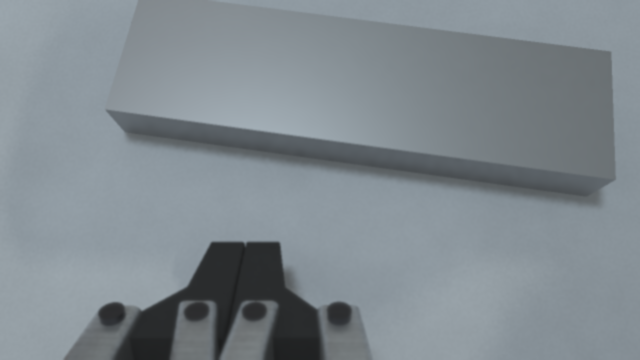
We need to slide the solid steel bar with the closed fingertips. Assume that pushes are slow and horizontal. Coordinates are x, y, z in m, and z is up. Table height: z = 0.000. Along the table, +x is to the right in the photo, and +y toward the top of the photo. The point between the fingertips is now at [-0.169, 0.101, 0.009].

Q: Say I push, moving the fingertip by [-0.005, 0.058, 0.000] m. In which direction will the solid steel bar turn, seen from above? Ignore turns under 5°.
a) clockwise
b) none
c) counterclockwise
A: a

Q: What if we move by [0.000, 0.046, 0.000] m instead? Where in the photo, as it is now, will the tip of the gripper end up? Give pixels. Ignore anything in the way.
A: [255, 94]

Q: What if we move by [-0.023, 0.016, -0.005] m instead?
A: [163, 211]
